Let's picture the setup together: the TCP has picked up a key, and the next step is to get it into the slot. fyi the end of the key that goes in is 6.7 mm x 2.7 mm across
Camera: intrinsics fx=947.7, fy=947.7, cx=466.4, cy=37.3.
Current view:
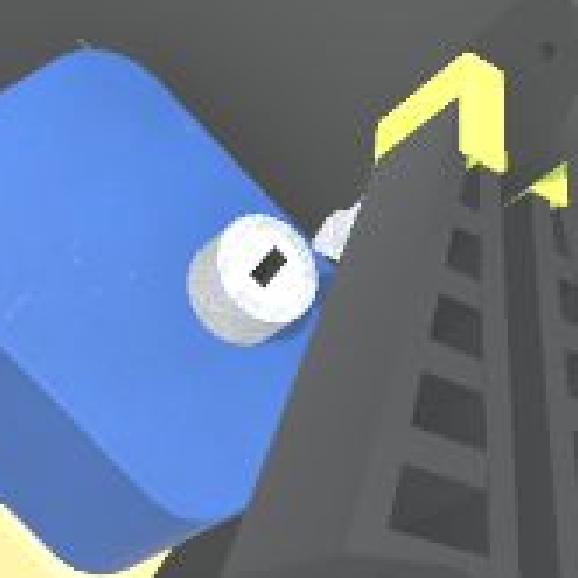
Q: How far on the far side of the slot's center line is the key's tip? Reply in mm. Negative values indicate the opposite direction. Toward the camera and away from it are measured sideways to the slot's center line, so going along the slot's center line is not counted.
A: 1.1
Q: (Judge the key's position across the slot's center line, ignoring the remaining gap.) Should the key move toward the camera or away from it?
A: toward
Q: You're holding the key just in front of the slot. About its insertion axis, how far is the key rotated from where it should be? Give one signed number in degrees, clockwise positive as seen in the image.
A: -27°
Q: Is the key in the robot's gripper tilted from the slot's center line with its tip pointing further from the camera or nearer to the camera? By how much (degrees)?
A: nearer, 3 degrees
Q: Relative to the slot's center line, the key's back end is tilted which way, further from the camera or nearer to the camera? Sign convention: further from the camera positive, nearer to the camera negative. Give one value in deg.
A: 3
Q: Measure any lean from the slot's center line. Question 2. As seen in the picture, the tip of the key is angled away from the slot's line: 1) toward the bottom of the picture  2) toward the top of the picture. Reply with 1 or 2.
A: 1
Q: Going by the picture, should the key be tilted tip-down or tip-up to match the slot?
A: tip-up
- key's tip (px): (321, 247)
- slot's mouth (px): (269, 267)
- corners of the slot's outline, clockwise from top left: (274, 245), (288, 260), (263, 289), (249, 274)
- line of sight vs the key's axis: 46 degrees
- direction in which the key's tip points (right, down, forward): [-0.66, 0.57, 0.49]
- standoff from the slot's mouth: 10.7 mm
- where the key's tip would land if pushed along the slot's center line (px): (282, 275)
